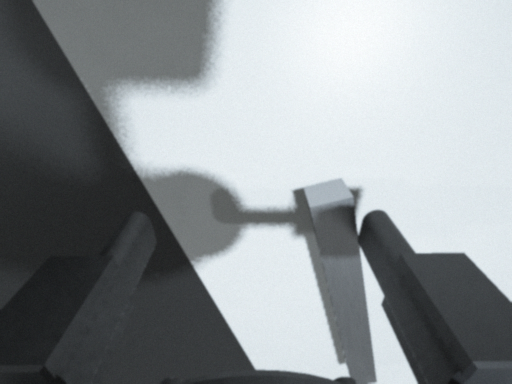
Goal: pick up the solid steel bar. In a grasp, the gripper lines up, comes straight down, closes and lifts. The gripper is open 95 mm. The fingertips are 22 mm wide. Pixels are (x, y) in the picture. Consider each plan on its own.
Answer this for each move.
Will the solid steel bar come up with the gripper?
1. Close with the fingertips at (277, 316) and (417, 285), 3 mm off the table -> Yes
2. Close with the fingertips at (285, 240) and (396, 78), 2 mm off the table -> No
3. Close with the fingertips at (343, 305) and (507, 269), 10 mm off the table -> No
